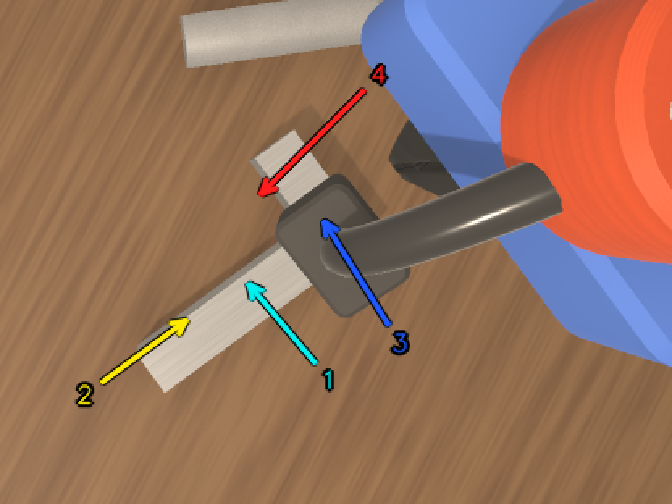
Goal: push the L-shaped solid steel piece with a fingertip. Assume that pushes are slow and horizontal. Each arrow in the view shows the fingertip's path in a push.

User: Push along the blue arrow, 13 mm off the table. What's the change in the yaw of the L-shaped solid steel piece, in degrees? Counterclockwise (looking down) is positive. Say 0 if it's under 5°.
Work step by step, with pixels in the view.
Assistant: The push goes from (388, 324) to (324, 222).
In the view, it goes mostly up.
The center of mass is at (263, 264).
The push's line passes right of the center of mass.
Pushing up, right of the center of mass, turns it counterclockwise.
Answer: 19
